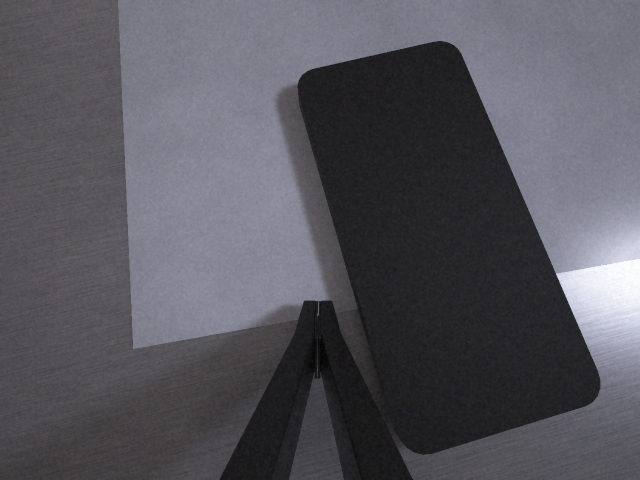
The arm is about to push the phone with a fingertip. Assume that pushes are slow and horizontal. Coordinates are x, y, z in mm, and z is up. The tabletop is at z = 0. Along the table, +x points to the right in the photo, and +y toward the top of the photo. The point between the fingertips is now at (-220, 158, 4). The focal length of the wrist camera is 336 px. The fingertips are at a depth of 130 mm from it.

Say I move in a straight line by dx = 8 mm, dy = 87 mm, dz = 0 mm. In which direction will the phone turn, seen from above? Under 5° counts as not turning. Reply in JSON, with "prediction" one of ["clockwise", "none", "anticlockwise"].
{"prediction": "clockwise"}

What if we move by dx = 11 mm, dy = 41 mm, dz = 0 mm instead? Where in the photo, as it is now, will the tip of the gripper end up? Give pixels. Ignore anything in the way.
(345, 216)
